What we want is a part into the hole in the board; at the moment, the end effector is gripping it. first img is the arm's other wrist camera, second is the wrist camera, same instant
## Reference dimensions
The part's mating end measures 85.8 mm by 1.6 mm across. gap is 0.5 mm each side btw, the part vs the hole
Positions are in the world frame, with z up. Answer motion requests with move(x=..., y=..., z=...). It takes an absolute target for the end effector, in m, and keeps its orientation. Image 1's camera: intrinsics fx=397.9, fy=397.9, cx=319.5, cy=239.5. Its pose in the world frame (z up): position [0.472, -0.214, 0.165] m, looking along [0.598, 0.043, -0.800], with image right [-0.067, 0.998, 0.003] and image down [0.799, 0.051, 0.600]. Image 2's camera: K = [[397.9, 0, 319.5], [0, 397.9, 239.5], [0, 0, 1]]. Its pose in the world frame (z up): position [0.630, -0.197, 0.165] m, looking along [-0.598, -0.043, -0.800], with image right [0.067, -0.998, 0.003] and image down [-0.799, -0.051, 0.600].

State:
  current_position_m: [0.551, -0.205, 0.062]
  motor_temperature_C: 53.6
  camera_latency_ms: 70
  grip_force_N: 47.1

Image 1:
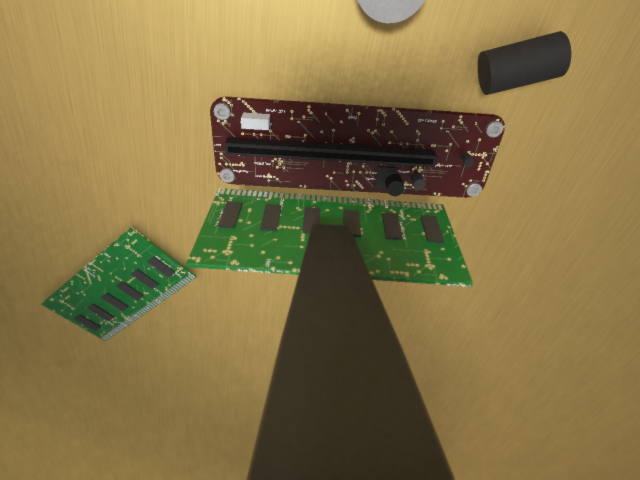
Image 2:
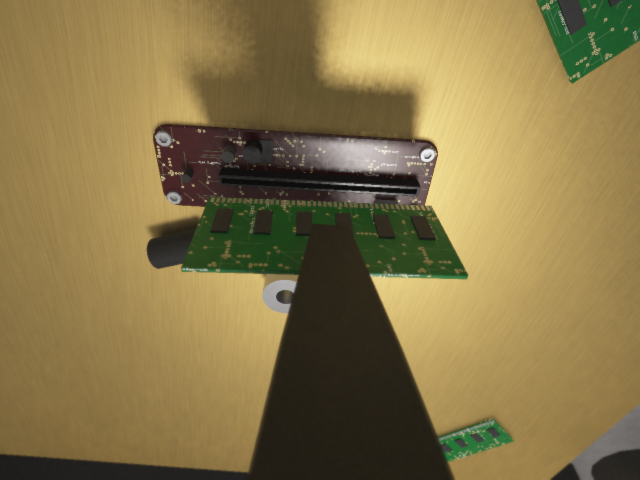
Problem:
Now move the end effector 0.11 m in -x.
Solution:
move(x=0.441, y=-0.205, z=0.062)

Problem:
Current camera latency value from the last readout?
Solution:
70 ms

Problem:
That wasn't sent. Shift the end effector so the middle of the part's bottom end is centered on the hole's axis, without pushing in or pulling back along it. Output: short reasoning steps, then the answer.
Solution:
Now at [0.551, -0.205, 0.062]
Move by [-0.006, 0.000, 0.000]
x: 0.551 - 0.006 = 0.545
y: -0.205 + 0.000 = -0.205
z: 0.062 + 0.000 = 0.062
Final answer: move(x=0.545, y=-0.205, z=0.062)
